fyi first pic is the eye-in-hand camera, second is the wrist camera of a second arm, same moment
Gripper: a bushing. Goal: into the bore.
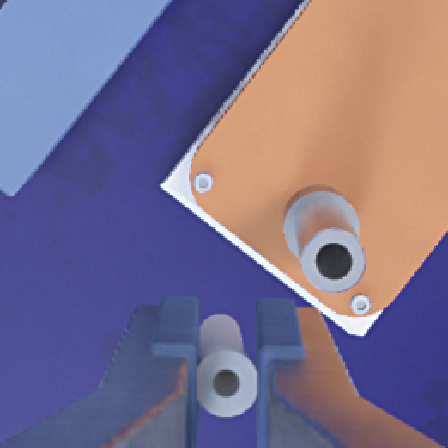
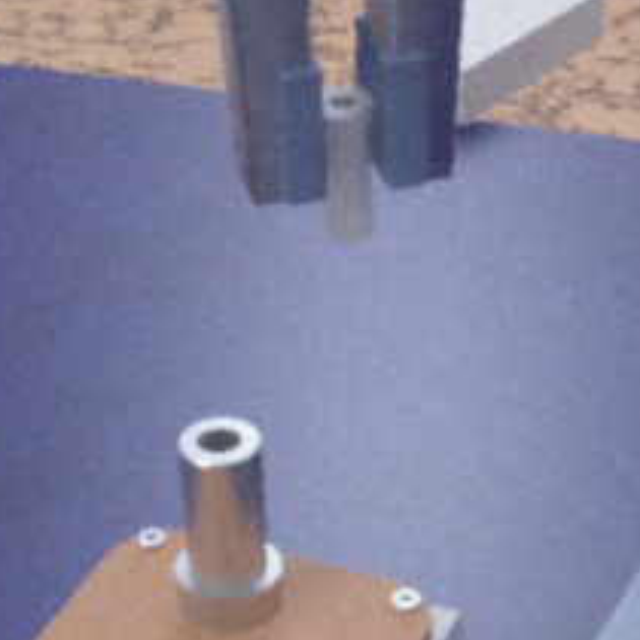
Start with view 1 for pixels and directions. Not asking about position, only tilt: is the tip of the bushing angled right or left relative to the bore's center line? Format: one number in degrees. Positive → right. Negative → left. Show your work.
Tip at [219, 335]
20 mm back along its center line: [226, 381]
If it were straight, that would be at [218, 388]
The difference has a component of 8.6 px right
At about 6.97 px/mm, that's 8.6 / 6.97 = 1.2 mm
Its rear end leans asin(1.2 / 20) = 3° that way, so its tip points left
Answer: -3
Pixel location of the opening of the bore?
[333, 261]
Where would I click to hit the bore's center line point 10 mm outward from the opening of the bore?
[340, 277]
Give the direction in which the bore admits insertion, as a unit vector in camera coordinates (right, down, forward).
[0.05, 0.00, 1.00]
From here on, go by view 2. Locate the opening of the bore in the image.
[219, 440]
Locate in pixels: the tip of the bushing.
[350, 229]
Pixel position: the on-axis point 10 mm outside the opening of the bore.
[215, 384]
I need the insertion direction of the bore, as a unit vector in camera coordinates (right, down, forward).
[0.08, 0.83, 0.55]
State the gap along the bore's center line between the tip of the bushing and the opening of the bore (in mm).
30.6 mm
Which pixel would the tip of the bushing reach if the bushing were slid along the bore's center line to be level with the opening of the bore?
[355, 405]
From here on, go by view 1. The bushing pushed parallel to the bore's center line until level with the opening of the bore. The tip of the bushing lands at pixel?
[221, 276]
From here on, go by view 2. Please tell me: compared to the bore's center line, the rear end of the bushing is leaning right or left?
left
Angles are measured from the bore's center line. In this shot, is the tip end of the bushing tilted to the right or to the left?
It's tilted to the right.
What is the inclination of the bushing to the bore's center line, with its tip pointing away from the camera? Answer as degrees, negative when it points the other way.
3
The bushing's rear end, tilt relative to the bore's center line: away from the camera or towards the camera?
towards
